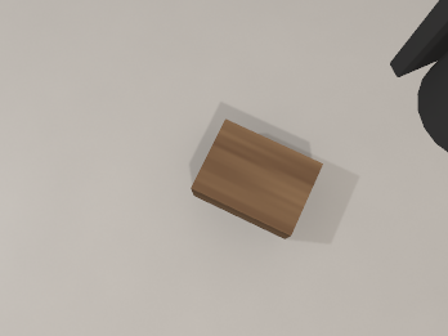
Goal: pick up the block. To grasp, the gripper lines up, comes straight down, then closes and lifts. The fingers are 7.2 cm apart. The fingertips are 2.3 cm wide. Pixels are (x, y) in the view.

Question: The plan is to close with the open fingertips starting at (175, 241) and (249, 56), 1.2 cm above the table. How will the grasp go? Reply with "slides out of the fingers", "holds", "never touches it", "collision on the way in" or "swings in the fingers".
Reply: holds
